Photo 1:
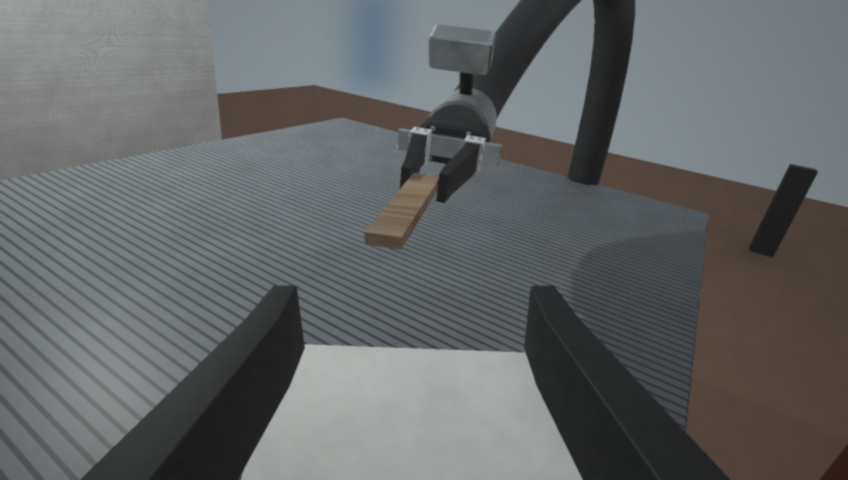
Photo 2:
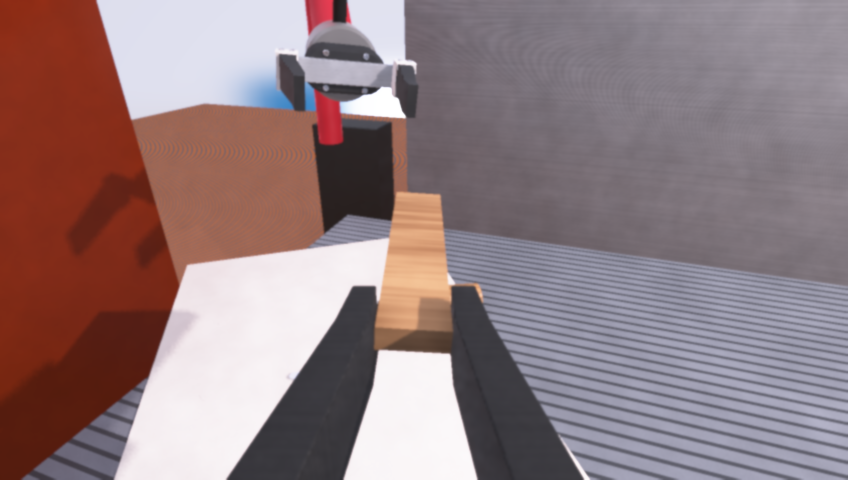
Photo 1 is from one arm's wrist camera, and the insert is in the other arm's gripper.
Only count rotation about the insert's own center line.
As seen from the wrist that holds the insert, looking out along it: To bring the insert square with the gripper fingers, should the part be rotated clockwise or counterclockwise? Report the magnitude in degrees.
4 degrees counterclockwise
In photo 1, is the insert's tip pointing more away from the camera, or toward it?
toward
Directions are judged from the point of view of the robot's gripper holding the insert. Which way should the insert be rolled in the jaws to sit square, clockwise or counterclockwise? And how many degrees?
4 degrees counterclockwise
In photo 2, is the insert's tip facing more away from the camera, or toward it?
away
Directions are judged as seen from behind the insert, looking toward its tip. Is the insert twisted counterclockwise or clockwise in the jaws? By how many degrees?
4 degrees clockwise
